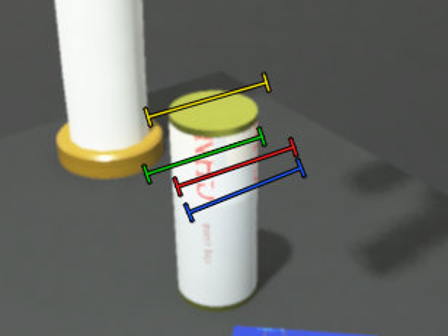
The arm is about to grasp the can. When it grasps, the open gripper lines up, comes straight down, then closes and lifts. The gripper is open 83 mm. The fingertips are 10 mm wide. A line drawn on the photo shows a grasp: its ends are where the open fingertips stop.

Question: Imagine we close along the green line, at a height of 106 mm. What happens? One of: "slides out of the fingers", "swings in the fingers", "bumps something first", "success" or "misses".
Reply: success
